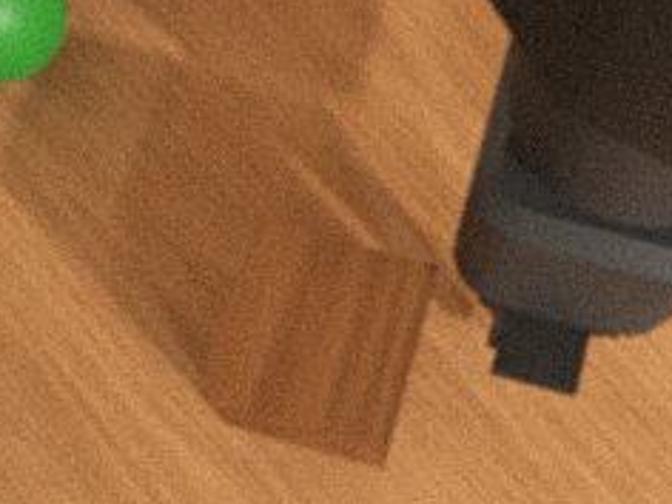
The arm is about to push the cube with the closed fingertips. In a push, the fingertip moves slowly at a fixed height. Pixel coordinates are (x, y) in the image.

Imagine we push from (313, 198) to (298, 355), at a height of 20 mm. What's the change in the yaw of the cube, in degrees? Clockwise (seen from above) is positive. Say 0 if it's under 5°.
-18
